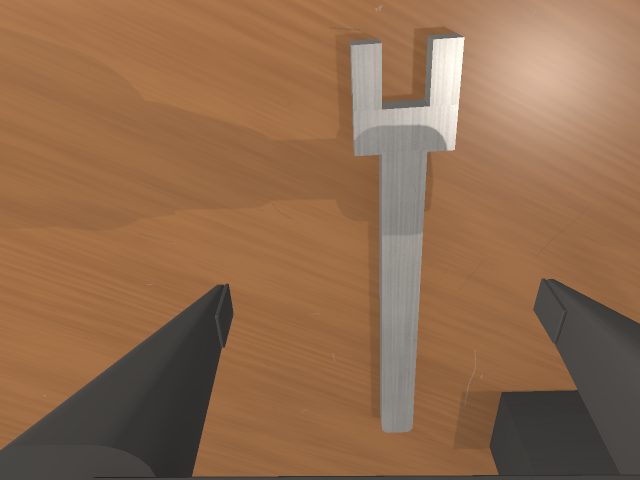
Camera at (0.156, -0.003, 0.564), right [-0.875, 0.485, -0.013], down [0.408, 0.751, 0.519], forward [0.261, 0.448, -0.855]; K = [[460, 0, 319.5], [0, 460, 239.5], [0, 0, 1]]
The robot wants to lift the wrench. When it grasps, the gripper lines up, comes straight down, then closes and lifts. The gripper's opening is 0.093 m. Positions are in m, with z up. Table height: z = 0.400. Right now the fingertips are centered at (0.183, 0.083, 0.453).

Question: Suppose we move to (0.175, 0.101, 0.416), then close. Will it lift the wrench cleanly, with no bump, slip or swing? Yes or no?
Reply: No

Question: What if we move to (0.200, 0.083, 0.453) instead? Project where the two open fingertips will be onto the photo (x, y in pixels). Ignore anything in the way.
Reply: (187, 319) and (482, 314)
